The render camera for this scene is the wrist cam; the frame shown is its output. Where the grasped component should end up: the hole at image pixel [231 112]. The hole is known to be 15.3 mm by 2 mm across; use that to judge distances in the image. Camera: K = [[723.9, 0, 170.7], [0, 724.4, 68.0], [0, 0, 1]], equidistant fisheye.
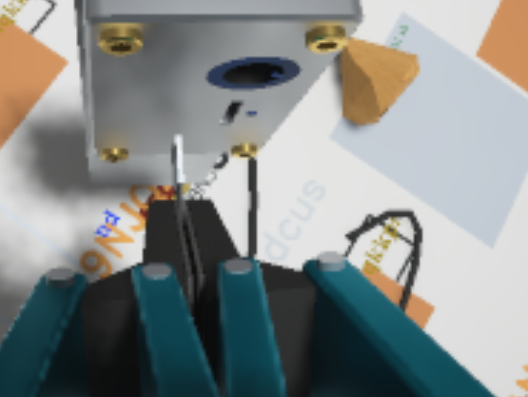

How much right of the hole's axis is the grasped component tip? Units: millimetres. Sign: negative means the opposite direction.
-12.1
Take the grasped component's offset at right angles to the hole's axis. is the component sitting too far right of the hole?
no
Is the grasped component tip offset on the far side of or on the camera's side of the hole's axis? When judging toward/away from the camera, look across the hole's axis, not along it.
far side
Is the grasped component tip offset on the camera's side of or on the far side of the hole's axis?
far side
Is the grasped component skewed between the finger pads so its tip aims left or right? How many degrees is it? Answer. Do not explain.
0°
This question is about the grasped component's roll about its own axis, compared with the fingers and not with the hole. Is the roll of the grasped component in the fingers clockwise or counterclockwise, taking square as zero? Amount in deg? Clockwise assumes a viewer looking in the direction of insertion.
2° clockwise
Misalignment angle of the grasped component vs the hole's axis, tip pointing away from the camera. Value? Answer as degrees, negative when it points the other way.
-2
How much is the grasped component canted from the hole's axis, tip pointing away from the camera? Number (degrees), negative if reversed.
-2
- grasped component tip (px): (175, 142)
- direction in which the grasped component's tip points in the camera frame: [-0.06, -0.95, 0.31]
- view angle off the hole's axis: 73°
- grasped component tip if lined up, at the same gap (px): (232, 128)
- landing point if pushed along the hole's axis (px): (175, 128)
